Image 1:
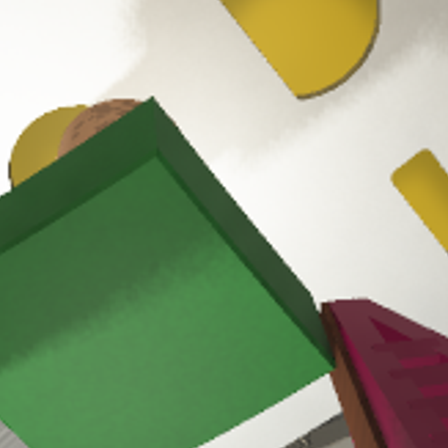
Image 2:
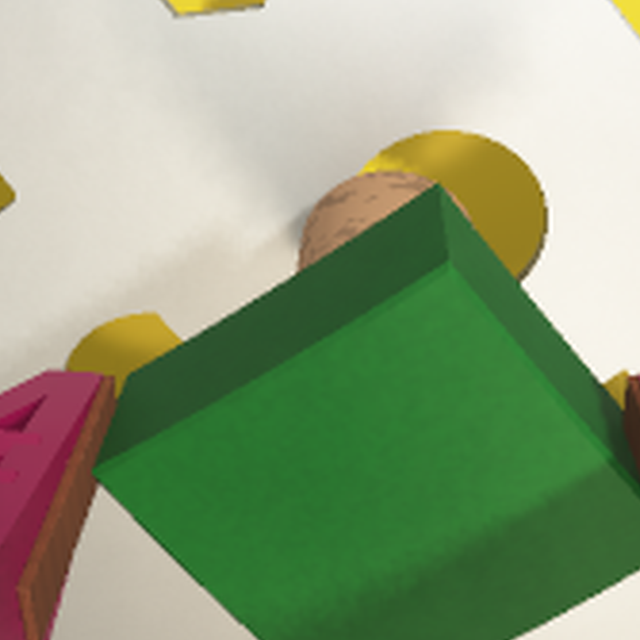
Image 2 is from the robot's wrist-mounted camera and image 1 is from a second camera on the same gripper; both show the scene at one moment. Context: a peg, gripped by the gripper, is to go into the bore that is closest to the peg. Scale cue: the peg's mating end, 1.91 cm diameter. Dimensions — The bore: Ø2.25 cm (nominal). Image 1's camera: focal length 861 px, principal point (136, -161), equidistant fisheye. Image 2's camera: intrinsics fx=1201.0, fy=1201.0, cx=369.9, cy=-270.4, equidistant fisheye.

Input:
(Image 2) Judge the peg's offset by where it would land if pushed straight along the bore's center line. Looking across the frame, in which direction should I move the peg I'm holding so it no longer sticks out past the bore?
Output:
To the right.
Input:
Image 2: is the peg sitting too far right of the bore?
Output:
no
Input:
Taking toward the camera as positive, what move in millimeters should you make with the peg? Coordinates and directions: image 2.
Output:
2.3 mm
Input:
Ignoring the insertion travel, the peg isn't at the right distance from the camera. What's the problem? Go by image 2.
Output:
It's too far from the camera.
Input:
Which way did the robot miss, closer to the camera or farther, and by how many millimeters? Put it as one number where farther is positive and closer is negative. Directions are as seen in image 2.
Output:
+2.3 mm
